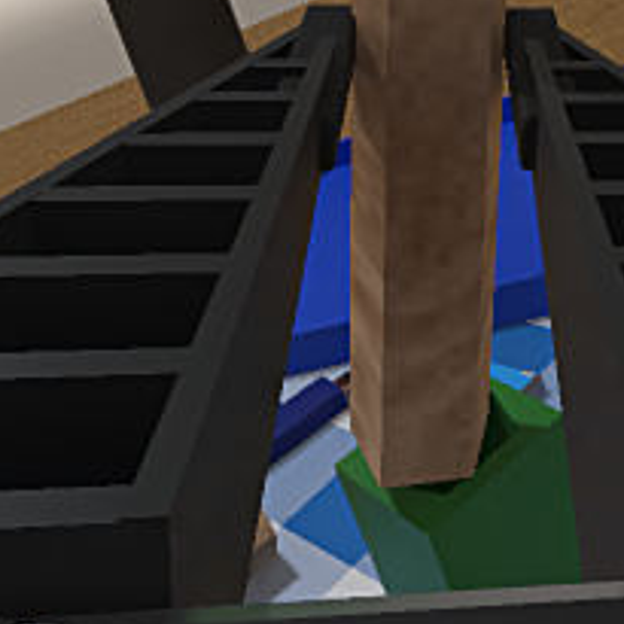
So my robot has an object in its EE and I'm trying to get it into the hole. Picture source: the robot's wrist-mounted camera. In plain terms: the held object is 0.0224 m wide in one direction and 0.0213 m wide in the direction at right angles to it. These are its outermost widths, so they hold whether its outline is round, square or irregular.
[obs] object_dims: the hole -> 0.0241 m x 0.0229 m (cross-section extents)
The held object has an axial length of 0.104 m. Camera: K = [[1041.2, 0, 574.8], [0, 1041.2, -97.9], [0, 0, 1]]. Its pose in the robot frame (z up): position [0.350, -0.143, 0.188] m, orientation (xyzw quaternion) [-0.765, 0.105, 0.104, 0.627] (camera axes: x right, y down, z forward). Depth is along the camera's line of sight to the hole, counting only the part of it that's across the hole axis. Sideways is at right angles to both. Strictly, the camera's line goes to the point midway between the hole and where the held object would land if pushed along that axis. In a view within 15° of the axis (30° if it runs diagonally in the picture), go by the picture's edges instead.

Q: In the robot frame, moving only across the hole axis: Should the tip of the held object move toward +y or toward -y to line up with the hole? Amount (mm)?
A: 3.4 mm +y
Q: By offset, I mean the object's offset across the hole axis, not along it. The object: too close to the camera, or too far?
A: Too close
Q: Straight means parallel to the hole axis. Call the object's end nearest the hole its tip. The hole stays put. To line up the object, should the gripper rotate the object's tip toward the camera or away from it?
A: Rotate the tip 10° toward the camera.
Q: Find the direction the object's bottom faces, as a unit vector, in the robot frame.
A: [-0.34, 0.06, -0.94]
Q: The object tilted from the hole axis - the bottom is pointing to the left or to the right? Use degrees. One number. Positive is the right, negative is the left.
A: -18
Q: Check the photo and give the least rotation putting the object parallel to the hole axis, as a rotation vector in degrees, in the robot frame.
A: [-4, -20, 0]
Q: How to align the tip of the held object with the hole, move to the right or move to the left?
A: Right
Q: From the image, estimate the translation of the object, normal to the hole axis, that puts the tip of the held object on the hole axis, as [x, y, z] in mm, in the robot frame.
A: [2.4, 3.4, 0.0]
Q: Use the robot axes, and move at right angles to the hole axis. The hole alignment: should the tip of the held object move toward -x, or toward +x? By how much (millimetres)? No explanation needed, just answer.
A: 2.4 mm +x
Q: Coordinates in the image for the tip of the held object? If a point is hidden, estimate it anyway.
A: (421, 435)
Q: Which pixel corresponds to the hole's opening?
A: (447, 439)
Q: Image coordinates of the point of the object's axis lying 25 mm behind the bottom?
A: (425, 298)
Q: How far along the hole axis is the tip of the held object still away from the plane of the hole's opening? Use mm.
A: 4.3 mm
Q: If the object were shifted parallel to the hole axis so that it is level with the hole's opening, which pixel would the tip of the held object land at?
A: (430, 458)
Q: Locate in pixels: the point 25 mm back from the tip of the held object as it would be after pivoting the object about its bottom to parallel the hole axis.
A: (370, 299)
